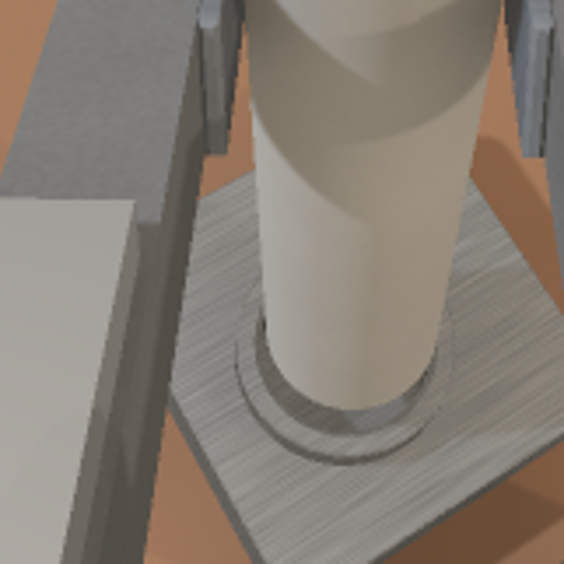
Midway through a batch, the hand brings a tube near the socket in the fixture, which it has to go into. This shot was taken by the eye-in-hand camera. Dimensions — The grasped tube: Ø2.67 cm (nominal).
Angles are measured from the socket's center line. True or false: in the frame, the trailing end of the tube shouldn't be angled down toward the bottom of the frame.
False

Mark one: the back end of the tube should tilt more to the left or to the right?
right

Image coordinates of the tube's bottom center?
(352, 323)

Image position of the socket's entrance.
(346, 341)

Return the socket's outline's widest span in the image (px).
174 px

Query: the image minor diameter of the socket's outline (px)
169 px

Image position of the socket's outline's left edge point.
(261, 339)

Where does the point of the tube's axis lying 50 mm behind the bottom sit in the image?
(360, 185)

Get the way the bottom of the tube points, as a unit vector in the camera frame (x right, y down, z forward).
[-0.03, 0.57, 0.82]

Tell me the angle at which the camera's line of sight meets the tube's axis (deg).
20.0 degrees

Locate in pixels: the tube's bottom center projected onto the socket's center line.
(352, 323)

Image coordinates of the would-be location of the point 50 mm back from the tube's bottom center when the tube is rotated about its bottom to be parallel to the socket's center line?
(385, 219)

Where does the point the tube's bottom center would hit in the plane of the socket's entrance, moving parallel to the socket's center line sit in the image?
(346, 341)

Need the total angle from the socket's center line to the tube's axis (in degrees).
6.3 degrees
